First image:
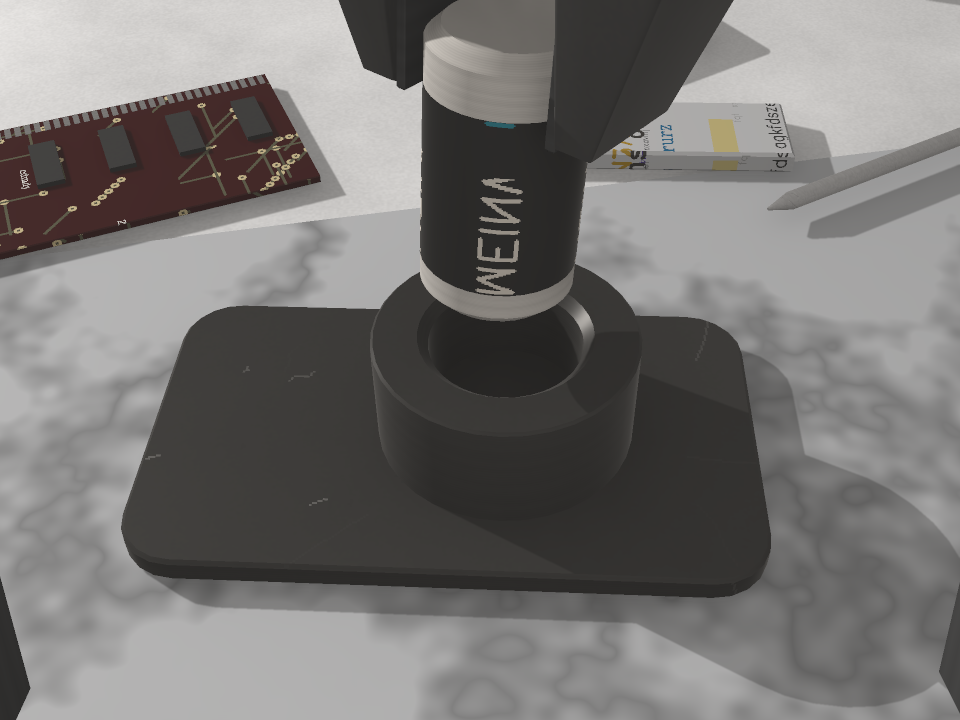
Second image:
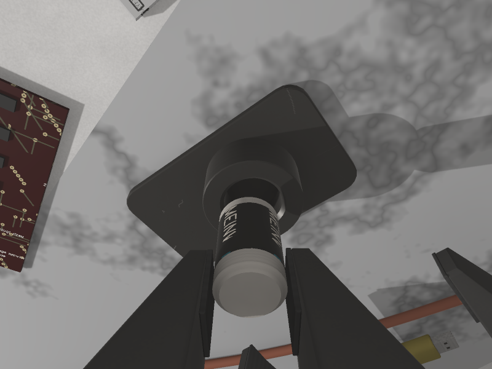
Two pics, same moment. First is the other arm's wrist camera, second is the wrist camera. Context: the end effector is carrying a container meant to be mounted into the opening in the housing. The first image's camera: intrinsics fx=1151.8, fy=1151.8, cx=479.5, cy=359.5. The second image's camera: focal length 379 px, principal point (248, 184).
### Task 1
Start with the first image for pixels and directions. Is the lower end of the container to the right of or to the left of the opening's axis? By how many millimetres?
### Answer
left, 1.4 mm
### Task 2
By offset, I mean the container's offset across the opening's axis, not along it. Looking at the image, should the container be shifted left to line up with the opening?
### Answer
No
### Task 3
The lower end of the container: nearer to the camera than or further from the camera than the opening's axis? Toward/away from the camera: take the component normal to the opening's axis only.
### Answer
further
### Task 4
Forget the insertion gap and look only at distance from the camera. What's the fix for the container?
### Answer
Move it toward the camera.
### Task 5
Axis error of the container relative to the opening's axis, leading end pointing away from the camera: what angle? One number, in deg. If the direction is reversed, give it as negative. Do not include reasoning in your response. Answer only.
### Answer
-4
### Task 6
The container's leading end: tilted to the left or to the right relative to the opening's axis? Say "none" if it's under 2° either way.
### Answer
left
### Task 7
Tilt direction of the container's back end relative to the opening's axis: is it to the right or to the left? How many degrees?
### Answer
right, 3°
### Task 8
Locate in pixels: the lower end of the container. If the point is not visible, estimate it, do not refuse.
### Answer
(495, 283)
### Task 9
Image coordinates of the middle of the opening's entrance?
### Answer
(505, 333)
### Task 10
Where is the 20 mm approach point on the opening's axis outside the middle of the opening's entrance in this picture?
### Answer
(506, 221)
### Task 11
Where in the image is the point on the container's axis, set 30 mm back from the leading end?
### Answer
(509, 84)
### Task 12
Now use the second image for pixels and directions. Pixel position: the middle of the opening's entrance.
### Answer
(253, 204)
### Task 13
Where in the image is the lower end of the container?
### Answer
(248, 219)
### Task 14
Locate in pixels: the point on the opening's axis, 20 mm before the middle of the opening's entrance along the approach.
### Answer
(254, 240)
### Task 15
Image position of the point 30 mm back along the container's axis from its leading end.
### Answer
(249, 276)
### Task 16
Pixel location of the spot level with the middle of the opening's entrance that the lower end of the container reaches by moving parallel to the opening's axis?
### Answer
(248, 204)
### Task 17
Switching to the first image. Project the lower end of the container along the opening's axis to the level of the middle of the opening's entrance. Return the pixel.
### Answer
(495, 328)
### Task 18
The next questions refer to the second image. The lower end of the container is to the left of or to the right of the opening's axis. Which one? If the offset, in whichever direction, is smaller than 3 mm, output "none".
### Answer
none
